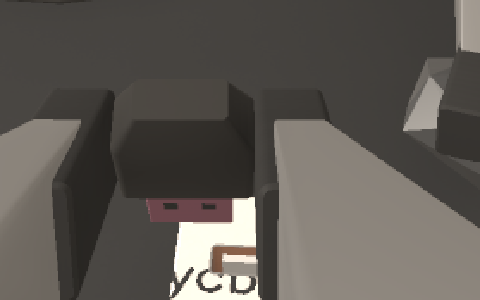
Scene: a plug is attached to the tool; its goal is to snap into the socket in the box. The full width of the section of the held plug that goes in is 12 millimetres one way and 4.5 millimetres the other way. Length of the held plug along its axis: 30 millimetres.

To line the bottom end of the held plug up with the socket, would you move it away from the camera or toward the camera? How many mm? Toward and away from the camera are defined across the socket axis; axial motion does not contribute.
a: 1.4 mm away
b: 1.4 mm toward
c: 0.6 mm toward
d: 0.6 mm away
b

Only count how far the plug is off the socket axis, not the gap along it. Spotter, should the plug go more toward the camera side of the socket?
Yes

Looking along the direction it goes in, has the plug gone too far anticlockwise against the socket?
Yes

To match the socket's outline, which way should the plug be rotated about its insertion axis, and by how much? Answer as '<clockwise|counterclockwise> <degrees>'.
clockwise 4

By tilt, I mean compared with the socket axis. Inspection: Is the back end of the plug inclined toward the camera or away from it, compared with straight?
The back end is inclined 14° toward the camera.

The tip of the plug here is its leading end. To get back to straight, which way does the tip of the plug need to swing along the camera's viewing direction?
Toward the camera

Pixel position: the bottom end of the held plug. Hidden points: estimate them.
(192, 209)

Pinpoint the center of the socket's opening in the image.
(252, 261)

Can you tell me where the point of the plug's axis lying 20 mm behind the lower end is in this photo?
(184, 142)

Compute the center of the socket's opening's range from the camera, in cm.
14.6 cm

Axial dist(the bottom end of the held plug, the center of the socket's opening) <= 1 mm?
no

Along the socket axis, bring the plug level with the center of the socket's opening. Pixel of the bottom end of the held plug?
(196, 256)
